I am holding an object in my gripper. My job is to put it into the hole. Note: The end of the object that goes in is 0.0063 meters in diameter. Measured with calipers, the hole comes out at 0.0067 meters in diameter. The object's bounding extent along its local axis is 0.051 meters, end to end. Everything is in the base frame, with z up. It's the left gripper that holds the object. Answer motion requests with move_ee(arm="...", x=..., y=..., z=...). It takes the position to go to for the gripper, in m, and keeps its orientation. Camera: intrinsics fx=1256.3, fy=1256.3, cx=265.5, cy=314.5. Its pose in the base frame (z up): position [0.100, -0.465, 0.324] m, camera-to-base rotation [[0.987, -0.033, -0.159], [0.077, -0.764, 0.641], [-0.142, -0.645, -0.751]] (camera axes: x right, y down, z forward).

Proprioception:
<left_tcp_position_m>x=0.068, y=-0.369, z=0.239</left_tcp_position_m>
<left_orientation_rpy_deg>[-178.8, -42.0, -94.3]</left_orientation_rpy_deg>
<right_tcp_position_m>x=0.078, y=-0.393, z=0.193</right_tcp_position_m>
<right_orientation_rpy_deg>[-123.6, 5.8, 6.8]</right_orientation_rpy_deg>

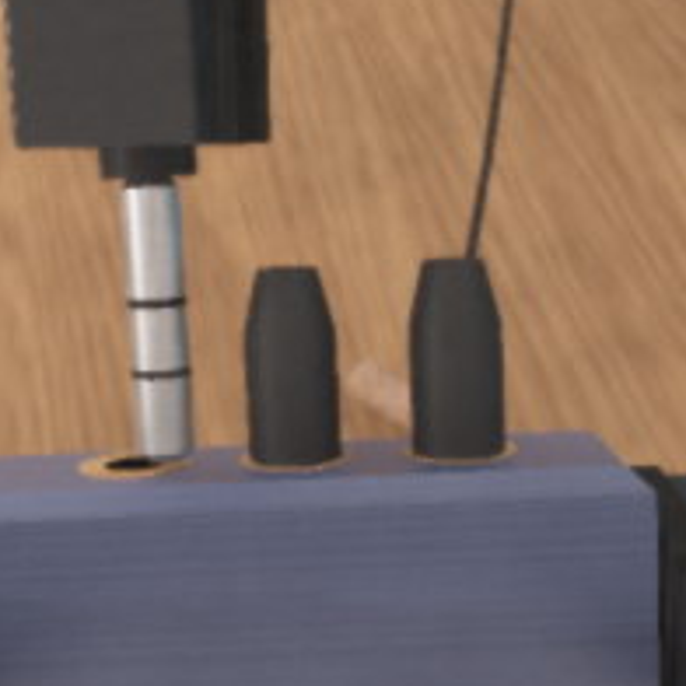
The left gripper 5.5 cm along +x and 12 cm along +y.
move_ee(arm="left", x=0.123, y=-0.249, z=0.239)
